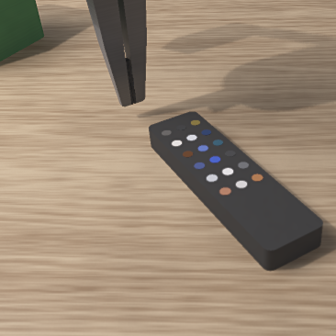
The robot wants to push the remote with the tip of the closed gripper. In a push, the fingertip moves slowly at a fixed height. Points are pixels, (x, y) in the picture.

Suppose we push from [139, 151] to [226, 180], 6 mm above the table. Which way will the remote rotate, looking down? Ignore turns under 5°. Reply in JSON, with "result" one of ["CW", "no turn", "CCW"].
{"result": "CW"}
